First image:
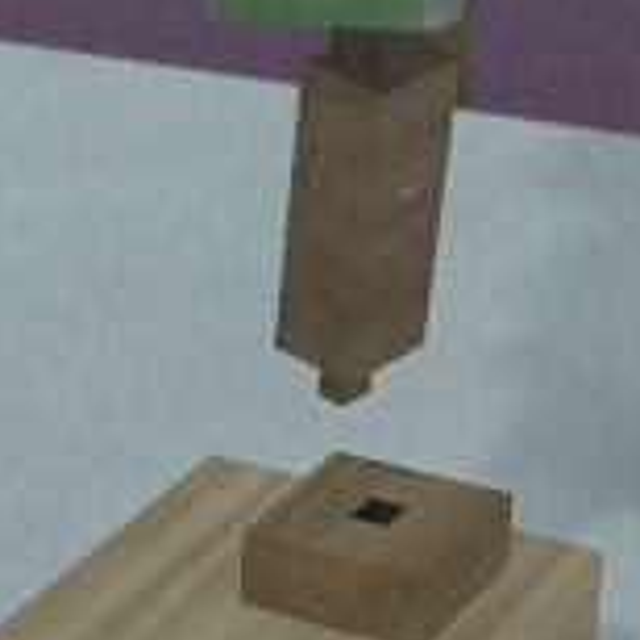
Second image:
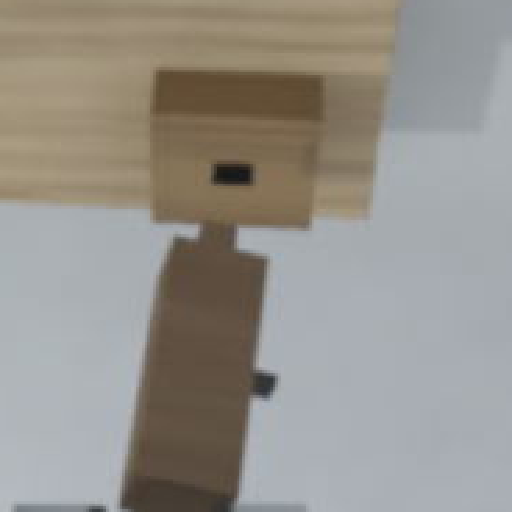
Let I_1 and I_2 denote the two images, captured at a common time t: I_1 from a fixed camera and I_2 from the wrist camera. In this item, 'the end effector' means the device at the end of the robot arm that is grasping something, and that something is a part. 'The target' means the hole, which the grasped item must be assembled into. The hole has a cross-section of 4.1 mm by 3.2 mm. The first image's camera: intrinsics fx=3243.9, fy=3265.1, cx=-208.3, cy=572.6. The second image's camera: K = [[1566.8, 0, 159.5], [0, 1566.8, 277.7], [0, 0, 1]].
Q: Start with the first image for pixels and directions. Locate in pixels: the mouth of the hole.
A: [378, 511]
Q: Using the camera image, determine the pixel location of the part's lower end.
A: [343, 394]
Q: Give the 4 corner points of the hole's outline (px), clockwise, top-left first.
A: [350, 516], [372, 497], [406, 506], [385, 525]
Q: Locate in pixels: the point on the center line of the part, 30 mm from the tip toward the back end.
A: [380, 66]
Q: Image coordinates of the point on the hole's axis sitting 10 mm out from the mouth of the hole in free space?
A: [383, 404]
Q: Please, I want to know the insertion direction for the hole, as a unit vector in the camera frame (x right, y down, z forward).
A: [0.04, 0.88, 0.47]
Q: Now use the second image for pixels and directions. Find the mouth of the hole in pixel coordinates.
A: [233, 174]
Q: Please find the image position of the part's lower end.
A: [217, 230]
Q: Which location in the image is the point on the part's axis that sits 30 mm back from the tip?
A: [177, 496]
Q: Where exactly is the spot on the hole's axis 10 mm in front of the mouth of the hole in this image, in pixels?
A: [229, 245]
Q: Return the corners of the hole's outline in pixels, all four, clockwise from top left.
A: [214, 163], [253, 165], [252, 185], [213, 184]
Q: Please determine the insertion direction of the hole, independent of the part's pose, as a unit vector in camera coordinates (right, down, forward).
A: [0.07, -0.76, 0.64]
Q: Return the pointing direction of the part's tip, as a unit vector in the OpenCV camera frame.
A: [0.14, -0.82, 0.56]
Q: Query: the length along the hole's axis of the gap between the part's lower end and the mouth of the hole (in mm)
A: 10.8 mm
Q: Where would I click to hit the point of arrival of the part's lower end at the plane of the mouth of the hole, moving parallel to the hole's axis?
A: [222, 153]
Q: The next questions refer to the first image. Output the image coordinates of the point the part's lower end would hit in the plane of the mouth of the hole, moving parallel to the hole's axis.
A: [338, 509]
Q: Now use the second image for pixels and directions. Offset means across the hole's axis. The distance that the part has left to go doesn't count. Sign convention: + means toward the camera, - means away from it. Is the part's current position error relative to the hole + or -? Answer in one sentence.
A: The error is +.
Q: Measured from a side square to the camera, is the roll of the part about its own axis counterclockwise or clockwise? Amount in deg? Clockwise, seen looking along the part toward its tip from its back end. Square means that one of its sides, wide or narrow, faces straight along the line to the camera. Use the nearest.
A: Hard to tell from this view: somewhere between 33° clockwise and 5° clockwise. A closer look or another angle would help.
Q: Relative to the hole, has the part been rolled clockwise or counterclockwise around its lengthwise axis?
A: clockwise
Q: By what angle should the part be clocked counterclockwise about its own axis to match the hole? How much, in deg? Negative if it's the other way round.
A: 13
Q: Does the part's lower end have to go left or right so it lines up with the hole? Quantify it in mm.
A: right, 1.3 mm
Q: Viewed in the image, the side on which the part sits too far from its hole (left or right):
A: Left
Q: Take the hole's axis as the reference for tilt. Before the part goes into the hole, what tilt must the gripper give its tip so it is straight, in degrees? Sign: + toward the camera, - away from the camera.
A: -6°
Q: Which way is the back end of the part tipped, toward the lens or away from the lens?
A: Away from the lens
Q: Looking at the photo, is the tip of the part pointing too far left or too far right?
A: It's pointing too far right.
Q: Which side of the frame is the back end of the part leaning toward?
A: Left
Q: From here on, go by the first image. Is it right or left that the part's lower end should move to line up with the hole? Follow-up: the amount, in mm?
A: right, 3.3 mm
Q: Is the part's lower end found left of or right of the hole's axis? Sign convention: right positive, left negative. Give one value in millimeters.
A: -3.3
